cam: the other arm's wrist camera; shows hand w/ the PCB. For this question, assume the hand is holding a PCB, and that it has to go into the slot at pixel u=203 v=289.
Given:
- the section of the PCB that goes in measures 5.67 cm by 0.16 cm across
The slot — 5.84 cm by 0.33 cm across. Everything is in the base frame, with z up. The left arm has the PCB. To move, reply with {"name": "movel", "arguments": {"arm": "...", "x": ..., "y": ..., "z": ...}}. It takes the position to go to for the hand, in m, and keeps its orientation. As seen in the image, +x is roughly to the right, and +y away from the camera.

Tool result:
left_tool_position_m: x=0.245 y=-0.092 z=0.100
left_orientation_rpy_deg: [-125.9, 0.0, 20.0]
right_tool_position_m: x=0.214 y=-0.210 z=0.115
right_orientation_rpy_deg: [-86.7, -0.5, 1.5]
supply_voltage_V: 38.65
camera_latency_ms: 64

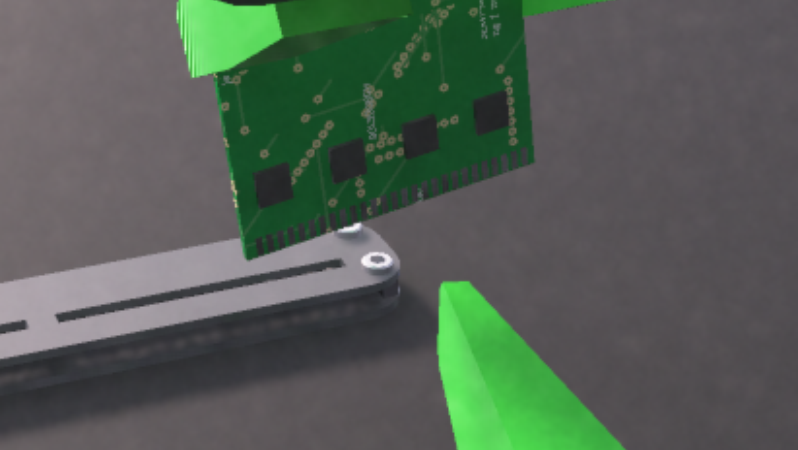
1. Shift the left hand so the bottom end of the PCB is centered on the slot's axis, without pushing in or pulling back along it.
{"name": "movel", "arguments": {"arm": "left", "x": 0.211, "y": -0.076, "z": 0.100}}
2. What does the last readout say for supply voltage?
38.65 V
